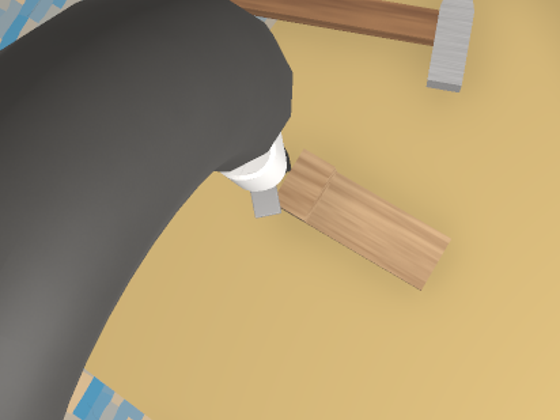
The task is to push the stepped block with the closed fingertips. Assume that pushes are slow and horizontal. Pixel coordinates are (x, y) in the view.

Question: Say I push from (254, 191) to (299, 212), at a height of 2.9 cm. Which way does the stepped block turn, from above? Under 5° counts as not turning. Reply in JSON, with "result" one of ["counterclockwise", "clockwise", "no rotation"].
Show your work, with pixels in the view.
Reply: In the view, it goes mostly right.
The center of mass is at (348, 213).
The push's line passes below the center of mass.
Pushing right, below the center of mass, turns it counterclockwise.
Answer: {"result": "counterclockwise"}
